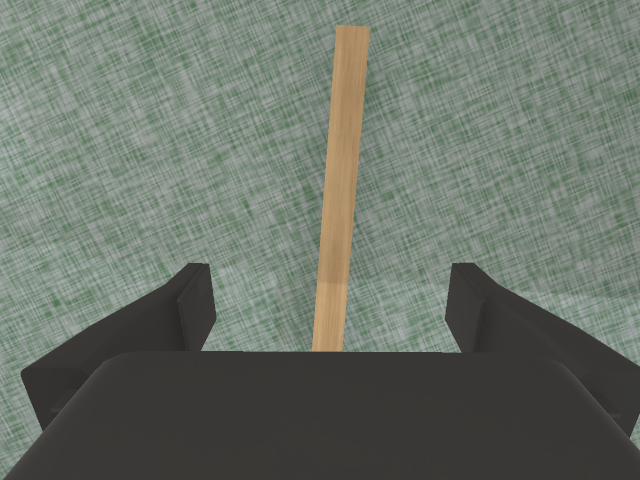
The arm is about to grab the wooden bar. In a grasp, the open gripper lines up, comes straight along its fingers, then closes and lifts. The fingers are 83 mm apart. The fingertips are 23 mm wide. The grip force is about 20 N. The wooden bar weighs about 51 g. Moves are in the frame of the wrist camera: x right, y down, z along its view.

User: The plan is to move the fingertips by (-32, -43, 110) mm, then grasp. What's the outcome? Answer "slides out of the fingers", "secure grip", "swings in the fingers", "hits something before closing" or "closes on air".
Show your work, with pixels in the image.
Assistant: Open fingertips: (214, 202) and (340, 202)
Their height above the table: 15 mm
Way in: a finger hits the wooden bar at (345, 222).
Answer: hits something before closing

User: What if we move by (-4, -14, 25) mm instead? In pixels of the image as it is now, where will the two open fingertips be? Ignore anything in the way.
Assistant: (220, 249) and (416, 249)

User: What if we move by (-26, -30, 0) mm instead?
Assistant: (140, 207) and (373, 206)
